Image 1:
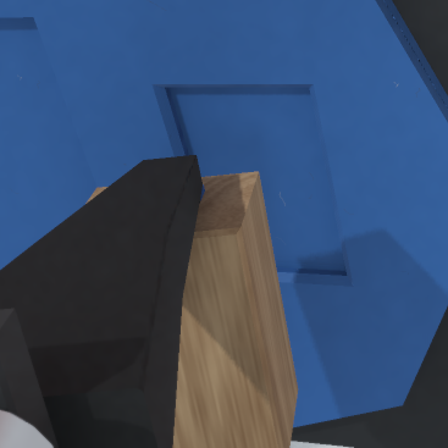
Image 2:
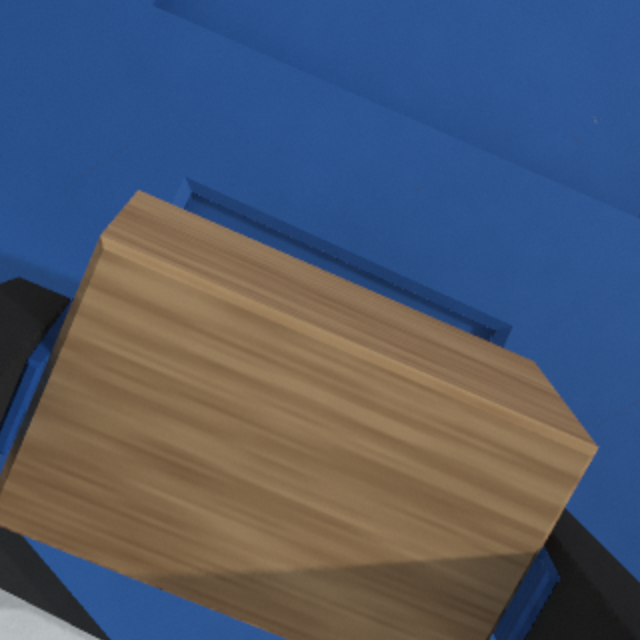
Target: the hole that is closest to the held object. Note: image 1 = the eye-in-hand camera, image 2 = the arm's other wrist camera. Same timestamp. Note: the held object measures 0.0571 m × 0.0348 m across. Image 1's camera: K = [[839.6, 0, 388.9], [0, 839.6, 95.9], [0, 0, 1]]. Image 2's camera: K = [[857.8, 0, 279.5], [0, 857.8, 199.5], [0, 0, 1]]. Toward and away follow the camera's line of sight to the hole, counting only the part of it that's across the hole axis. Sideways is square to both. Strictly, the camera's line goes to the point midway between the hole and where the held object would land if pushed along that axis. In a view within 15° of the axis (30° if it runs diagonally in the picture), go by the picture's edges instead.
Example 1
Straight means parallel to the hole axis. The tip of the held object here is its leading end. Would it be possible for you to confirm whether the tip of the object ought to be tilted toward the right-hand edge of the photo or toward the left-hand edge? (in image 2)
It ought to be tilted toward the right-hand edge.
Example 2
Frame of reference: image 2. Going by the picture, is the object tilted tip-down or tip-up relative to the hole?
tip-up
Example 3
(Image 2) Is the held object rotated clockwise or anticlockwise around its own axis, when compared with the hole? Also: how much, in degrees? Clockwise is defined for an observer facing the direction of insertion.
0 deg
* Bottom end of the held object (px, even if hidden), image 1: (203, 291)
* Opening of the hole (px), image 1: (257, 190)
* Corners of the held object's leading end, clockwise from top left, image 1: (103, 189), (255, 173), (294, 383), (156, 396)
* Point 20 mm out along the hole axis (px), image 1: (229, 241)
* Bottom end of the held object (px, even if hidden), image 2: (285, 388)
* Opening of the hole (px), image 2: (297, 357)
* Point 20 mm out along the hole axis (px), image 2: (292, 370)
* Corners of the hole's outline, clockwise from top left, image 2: (190, 190), (497, 331), (409, 532), (100, 383)
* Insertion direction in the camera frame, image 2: [0.06, 0.08, 1.00]
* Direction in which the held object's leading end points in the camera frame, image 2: [0.00, -0.20, 0.98]
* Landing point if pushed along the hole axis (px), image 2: (296, 359)
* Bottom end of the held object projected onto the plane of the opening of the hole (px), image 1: (259, 190)
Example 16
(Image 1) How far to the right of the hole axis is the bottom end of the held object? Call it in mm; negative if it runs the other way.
0.3
